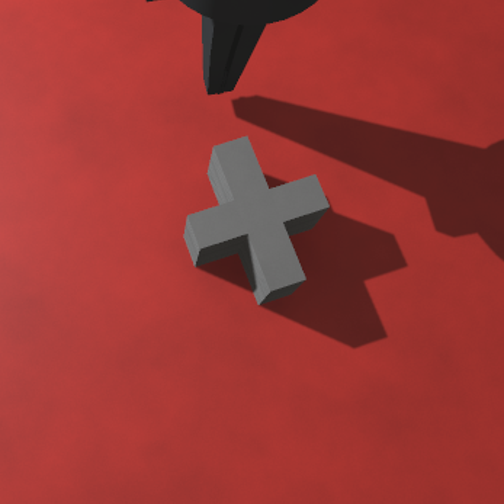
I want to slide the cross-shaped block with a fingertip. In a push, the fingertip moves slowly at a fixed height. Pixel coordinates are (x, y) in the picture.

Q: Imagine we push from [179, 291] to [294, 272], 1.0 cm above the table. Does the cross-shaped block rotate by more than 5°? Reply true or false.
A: true
